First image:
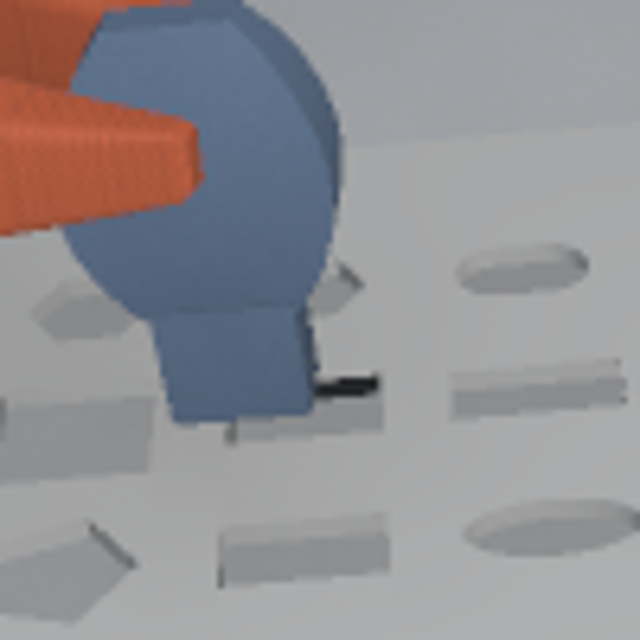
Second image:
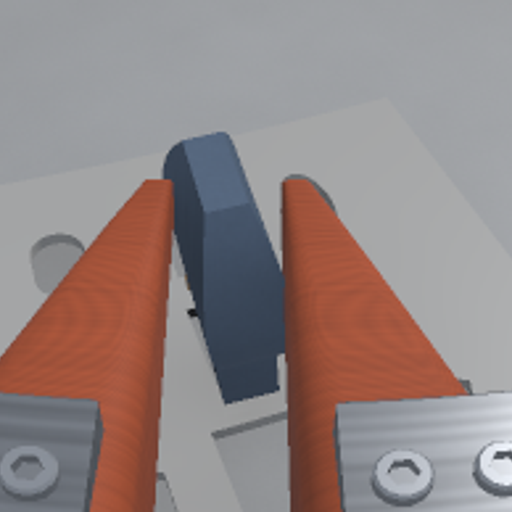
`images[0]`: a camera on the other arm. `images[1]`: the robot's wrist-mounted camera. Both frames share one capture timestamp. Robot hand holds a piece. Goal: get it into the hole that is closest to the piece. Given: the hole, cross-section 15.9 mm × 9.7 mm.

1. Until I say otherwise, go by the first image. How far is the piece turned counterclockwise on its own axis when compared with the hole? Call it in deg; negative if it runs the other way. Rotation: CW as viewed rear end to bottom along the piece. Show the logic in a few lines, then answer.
Across its bottom, its midline runs from [182, 404] to [313, 393]
Matched to the hole, that would run from [181, 407] to [313, 390]
So it's rolled about 4° clockwise
Final answer: -4
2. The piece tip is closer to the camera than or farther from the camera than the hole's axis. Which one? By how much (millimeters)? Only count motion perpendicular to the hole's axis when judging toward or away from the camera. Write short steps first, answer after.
The first image: bottom at [247, 399], hole at [305, 409]
The second image: bottom at [239, 361], hole at [230, 338]
Let g be the gap along the axis, d the offset away from the first image's camera, and s the offset to the right in the first image
s ≈ -5.7 mm
In the first image it looks 1.9 mm out along the axis: 0.81 g + 0.59 d + 0.01 s = 1.9
In the second image it looks 1.1 mm across the axis (right is positive): -0.93 d - 0.37 s = 1.1
Solving: g = 1.6 mm, d = 1.1 mm
Final answer: Farther, 1.1 mm
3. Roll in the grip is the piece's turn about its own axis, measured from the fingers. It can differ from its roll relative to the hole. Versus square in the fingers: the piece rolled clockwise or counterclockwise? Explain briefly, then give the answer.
Across its bottom, its midline runs from [182, 404] to [313, 393]
Square in the fingers, that would run from [186, 395] to [309, 403]
So it's rolled about 15° counterclockwise
Final answer: Counterclockwise
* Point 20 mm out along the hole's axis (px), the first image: [282, 246]
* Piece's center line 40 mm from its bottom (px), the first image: [173, 44]
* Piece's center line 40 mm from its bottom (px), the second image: [216, 187]
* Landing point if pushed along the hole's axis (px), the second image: [240, 367]
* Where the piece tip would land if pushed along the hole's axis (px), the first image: [249, 411]
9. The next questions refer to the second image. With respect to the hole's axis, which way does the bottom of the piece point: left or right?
Right
